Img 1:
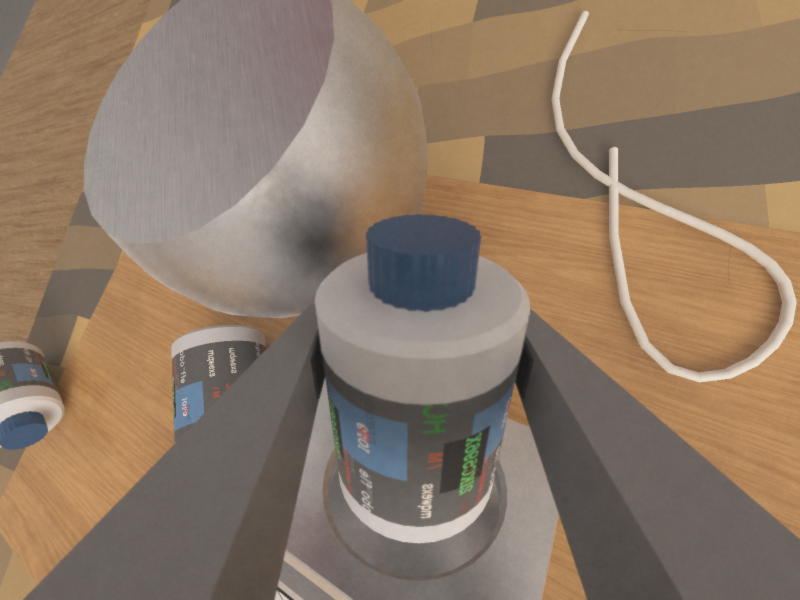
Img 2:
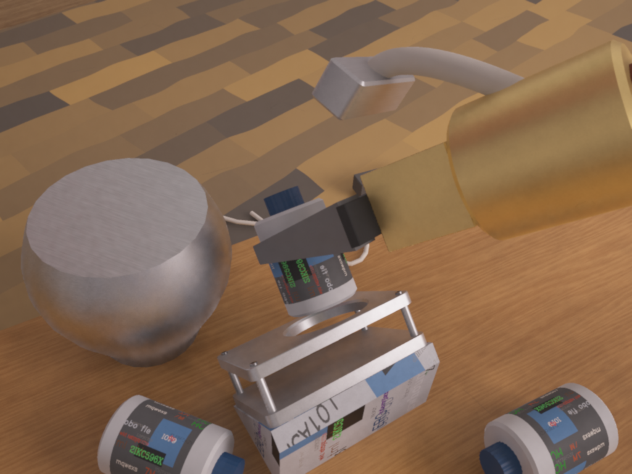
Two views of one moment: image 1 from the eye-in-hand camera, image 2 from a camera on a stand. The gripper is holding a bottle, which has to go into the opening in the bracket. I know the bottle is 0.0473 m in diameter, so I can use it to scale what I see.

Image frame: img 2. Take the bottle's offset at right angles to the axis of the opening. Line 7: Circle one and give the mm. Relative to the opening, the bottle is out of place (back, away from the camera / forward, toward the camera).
Forward, toward the camera, 1.5 mm
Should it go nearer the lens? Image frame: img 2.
No
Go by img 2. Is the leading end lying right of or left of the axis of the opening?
Right
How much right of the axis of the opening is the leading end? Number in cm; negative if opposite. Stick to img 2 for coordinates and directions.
0.19
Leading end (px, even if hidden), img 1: (415, 465)
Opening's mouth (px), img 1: (414, 475)
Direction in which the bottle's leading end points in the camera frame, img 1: [0.00, 0.86, 0.51]
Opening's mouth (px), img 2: (325, 316)
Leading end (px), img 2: (323, 303)
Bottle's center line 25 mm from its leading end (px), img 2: (309, 267)
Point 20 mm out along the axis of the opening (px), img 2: (314, 288)
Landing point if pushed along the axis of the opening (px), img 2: (328, 316)
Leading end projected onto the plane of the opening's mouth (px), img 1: (414, 482)
